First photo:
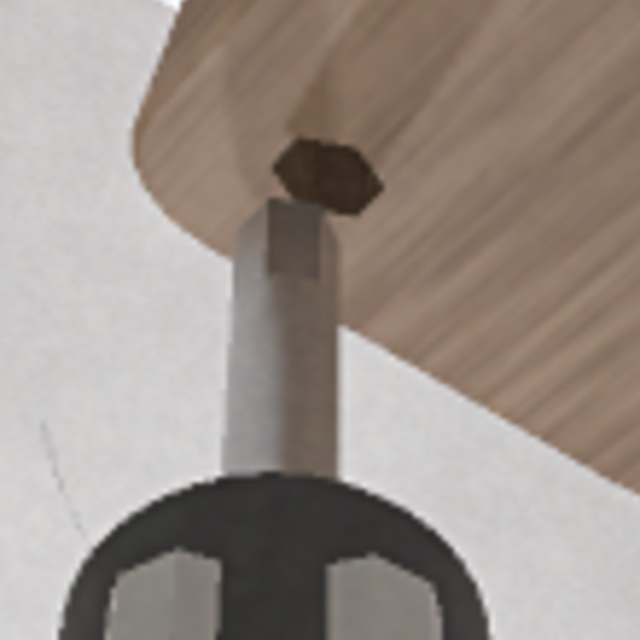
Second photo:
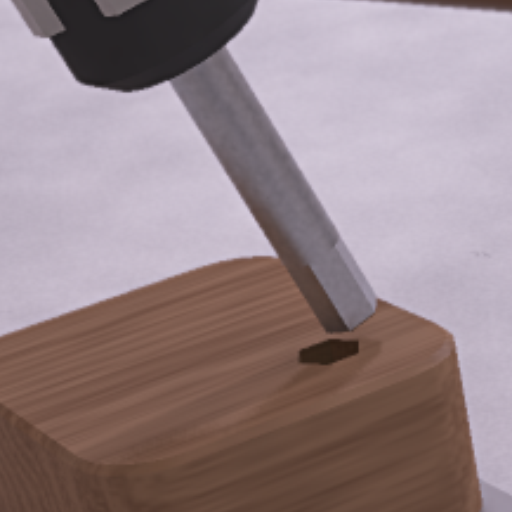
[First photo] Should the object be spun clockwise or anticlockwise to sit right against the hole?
anticlockwise
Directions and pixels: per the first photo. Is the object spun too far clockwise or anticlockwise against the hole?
clockwise
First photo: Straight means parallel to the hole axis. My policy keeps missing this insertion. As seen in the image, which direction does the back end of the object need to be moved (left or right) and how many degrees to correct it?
Left, 9 degrees
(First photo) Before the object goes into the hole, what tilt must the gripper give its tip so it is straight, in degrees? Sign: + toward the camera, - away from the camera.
+18°
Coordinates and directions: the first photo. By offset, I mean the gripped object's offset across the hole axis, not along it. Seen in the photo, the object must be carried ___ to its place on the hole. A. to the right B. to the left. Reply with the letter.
A
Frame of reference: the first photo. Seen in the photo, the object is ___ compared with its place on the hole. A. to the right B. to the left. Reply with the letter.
B
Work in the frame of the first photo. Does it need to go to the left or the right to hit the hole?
right
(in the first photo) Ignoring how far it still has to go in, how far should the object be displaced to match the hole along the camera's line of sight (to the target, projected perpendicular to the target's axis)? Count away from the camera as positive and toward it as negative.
-4 mm
